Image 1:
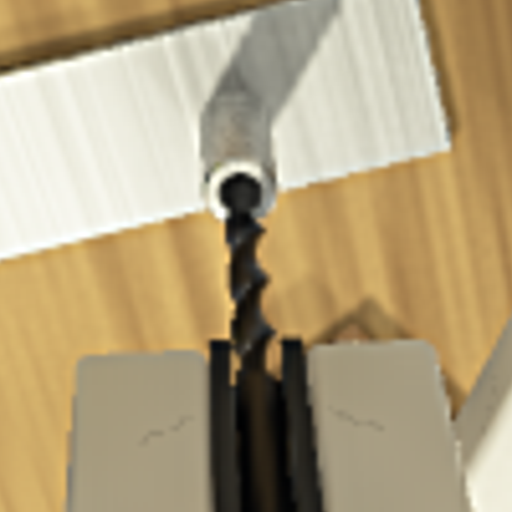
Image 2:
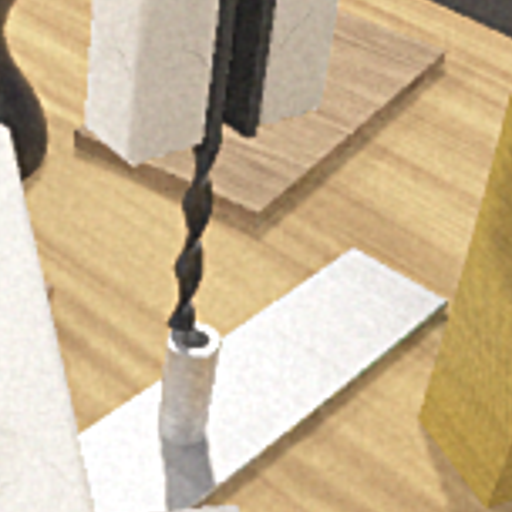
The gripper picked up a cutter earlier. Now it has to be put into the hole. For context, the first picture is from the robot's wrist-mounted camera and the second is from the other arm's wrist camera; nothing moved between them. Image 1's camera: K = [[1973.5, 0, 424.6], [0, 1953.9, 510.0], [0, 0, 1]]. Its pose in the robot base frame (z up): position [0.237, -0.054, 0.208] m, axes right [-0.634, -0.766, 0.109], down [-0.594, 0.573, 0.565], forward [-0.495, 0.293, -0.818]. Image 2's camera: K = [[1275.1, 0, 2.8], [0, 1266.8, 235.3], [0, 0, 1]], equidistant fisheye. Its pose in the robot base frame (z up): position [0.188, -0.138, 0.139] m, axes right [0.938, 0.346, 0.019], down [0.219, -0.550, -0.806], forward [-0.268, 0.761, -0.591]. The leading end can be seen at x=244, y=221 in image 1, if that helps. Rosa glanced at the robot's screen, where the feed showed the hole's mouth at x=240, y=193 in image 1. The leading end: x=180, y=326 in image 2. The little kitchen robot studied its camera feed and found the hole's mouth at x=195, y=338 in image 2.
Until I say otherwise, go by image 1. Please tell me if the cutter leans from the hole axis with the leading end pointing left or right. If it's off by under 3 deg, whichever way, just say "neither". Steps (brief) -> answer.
Leading end at x=244, y=221
50 mm back along its center line: x=265, y=485
If it were straight, that would be at x=265, y=485
The difference has a component of 0.0 px right
At about 12.05 px/mm, that's 0.0 / 12.05 = 0.0 mm
Its tail end leans asin(0.0 / 50) = 0° that way
So: neither
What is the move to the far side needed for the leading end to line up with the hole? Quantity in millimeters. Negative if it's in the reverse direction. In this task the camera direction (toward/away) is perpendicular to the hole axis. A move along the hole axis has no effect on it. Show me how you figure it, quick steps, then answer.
Image 1: leading end at x=244, y=221, hole at x=240, y=193
Image 2: leading end at x=180, y=326, hole at x=195, y=338
Let g be the gap along the axis, d the offset away from image 1's camera, and s the offset to the right in image 1
s ≈ 0.2 mm
In image 1 it looks 2.9 mm out along the axis: 0.43 g + 0.9 d = 2.9
In image 2 it looks 1.5 mm out along the axis: 0.76 g + 0.47 d - 0.44 s = 1.5
Solving: g = 0.1 mm, d = 3.2 mm
So: -3.2
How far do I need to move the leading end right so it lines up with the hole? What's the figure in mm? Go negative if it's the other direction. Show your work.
Leading end at x=244, y=221, hole at x=240, y=193
Gap along the axis ≈ 0.1 mm
Pushed straight in, it lands at x=244, y=220
Its miss has a component of 2.0 px right
Scale that way ≈ 9.69 px/mm
Offset = 2.0 / 9.69 = 0.2 mm
So: -0.2
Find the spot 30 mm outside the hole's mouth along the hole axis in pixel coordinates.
x=251, y=334
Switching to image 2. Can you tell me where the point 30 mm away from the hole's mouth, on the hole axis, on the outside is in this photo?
x=220, y=164
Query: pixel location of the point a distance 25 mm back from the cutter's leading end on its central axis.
x=199, y=184
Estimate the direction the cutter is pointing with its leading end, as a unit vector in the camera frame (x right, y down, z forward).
[-0.02, 0.81, 0.59]
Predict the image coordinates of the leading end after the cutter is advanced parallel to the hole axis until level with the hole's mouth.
x=180, y=327
